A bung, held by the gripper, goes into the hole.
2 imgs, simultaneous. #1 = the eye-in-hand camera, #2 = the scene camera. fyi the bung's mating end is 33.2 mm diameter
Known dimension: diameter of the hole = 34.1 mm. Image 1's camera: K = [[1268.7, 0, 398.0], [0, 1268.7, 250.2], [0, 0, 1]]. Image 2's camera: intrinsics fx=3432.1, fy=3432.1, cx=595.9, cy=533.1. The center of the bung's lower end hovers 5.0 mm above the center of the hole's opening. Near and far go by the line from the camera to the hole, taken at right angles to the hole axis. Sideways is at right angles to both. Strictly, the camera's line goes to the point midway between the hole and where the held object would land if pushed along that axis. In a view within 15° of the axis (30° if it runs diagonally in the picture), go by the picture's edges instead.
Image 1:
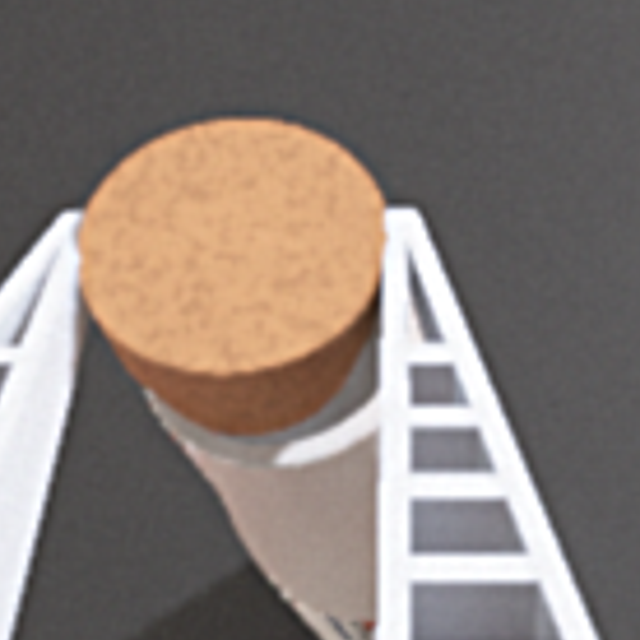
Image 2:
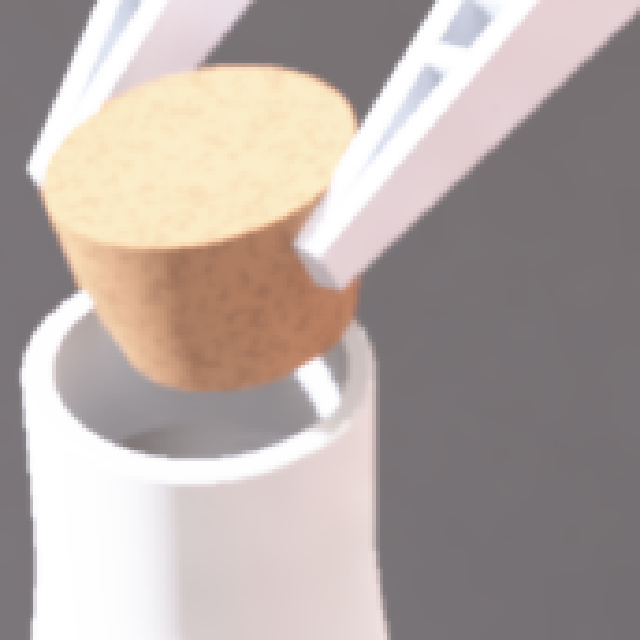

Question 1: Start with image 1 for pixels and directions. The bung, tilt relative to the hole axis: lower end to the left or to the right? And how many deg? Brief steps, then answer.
Lower end at [252, 341]
20 mm back along its center line: [236, 251]
If it were straight, that would be at [206, 263]
The difference has a component of 32.0 px to the right
At about 8.79 px/mm, that's 32.0 / 8.79 = 3.6 mm
Its tail end leans asin(3.6 / 20) = 10° that way, so its lower end points to the left
=> 10° left
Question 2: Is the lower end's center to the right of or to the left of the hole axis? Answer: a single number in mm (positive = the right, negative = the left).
-4.3
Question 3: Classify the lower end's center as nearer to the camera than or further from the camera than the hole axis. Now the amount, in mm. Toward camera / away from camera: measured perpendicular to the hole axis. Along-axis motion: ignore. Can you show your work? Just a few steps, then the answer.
Image 1: lower end at [252, 341], hole at [282, 325]
Image 2: lower end at [240, 318], hole at [199, 365]
Let g be the gap along the axis, d the offset away from image 1's camera, and s the offset to the right in image 1
s ≈ -4.3 mm
In image 1 it looks 0.0 mm out along the axis: 0.52 g + 0.85 d + 0.02 s = 0.0
In image 2 it looks 5.2 mm out along the axis: 0.78 g - 0.62 d + 0.12 s = 5.2
Solving: g = 5.0 mm, d = -2.9 mm
=> 2.9 mm nearer
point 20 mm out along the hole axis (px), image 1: [240, 249]
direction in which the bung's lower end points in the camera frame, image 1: [0.00, 0.58, 0.82]
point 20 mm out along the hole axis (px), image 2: [194, 225]
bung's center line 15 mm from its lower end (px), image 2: [212, 211]
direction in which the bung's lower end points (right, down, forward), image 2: [0.14, 0.76, 0.64]
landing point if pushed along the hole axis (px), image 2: [241, 352]
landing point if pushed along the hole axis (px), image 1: [263, 358]
